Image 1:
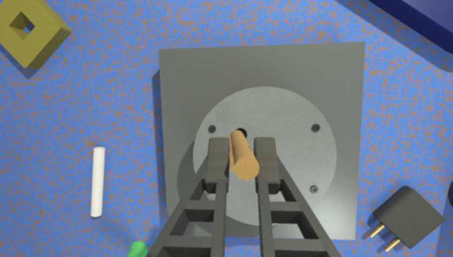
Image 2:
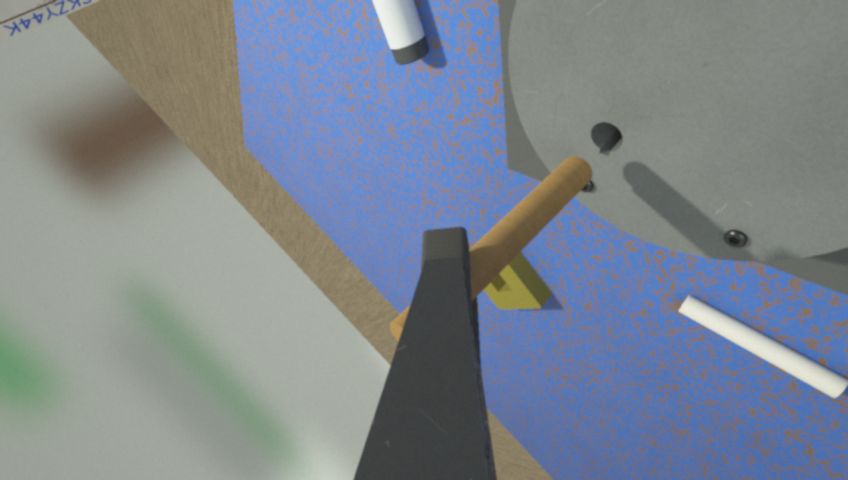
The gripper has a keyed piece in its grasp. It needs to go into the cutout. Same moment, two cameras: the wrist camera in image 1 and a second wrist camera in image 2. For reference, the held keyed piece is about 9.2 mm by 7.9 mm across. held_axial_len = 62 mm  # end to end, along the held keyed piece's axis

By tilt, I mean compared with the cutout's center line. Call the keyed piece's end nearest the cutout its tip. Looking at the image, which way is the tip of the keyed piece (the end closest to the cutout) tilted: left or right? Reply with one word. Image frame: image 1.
left
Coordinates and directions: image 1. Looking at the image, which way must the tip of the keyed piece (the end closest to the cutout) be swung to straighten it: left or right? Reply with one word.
right
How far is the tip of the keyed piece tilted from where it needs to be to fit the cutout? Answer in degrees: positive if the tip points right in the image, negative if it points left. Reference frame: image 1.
-4°
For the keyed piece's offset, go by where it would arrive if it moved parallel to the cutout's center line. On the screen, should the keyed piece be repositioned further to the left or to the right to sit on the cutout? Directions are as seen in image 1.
It should be repositioned further to the right.
